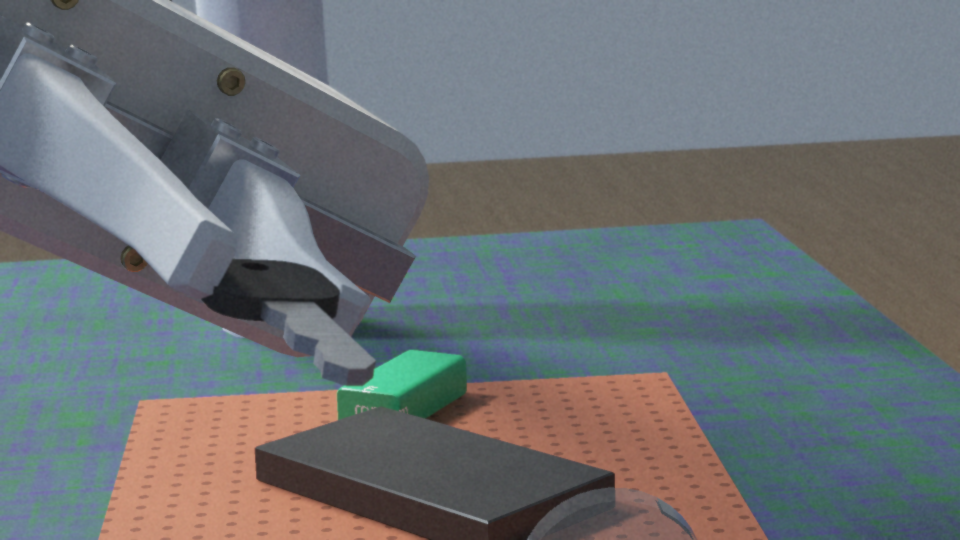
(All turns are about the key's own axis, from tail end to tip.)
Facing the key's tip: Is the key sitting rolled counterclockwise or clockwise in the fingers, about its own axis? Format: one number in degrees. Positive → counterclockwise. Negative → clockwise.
22.7
